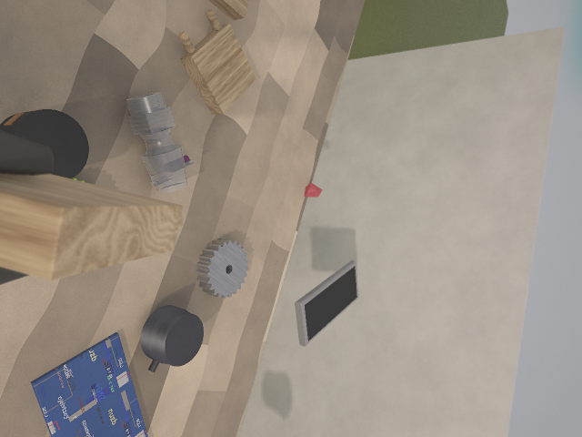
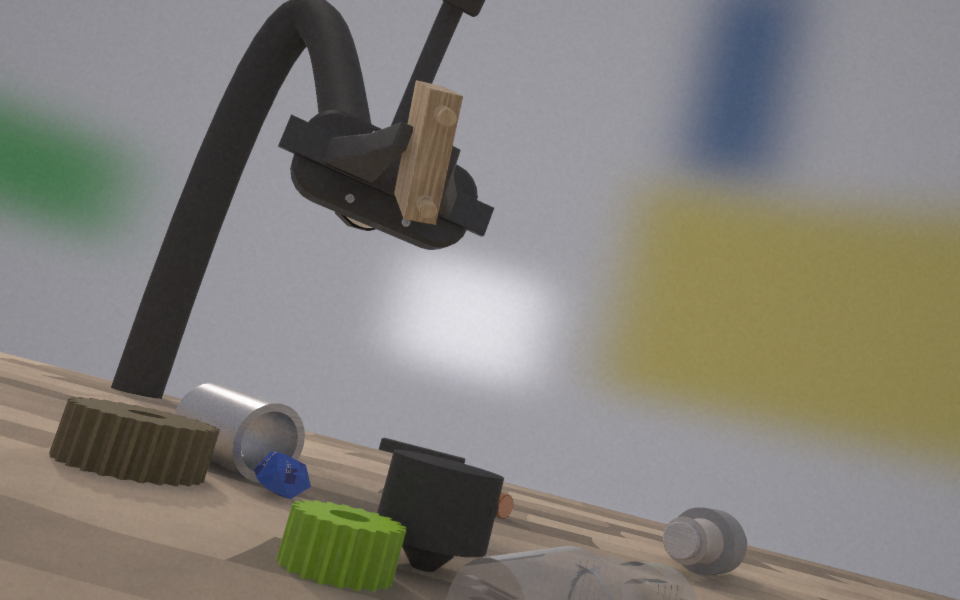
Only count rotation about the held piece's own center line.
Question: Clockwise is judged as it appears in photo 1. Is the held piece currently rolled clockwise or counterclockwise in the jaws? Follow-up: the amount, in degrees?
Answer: clockwise, 13°

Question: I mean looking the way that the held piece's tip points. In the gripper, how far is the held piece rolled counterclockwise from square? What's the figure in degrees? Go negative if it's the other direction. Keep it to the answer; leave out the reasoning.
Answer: -13

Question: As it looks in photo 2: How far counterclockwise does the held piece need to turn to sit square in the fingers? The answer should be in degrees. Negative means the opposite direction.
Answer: -13

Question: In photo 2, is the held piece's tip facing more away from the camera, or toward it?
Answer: toward
